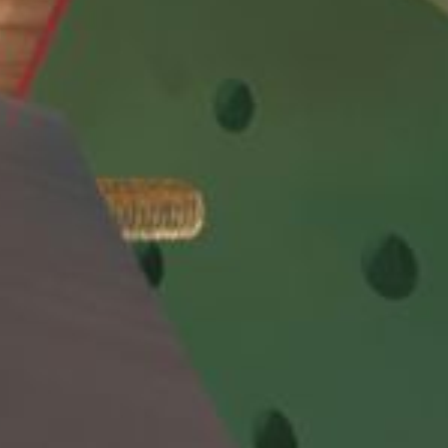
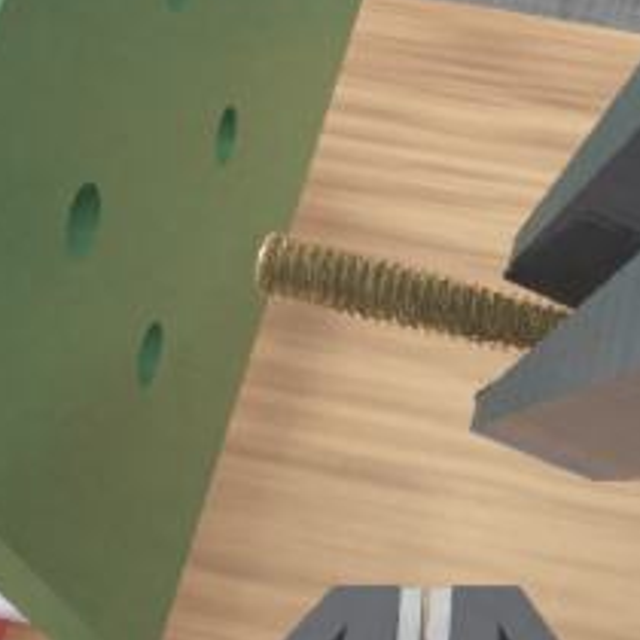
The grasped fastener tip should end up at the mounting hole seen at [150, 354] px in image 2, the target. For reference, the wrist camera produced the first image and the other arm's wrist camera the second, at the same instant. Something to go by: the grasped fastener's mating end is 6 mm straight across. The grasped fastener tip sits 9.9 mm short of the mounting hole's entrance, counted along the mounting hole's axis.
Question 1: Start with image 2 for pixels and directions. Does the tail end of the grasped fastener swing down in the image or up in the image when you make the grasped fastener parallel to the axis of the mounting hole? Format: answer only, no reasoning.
Up
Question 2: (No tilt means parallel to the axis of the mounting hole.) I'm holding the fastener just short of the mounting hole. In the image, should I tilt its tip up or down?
Down
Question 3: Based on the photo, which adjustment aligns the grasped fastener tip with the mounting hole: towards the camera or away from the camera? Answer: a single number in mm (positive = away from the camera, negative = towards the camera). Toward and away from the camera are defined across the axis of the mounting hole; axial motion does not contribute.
4.4
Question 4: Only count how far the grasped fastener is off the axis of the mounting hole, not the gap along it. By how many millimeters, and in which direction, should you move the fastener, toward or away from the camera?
4.4 mm away from the camera
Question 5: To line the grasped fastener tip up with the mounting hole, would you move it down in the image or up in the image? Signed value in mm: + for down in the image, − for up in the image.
10.2
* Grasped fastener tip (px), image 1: (185, 209)
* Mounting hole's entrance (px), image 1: (232, 105)
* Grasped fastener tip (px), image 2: (263, 262)
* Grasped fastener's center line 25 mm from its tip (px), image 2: (533, 327)
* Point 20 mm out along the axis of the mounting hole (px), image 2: (359, 394)
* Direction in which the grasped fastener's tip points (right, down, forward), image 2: [-0.97, -0.23, 0.06]
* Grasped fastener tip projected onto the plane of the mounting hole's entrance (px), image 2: (157, 242)
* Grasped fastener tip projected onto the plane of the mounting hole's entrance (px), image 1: (248, 204)
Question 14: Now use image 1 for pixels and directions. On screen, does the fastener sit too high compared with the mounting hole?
No
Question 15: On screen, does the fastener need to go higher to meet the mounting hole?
Yes
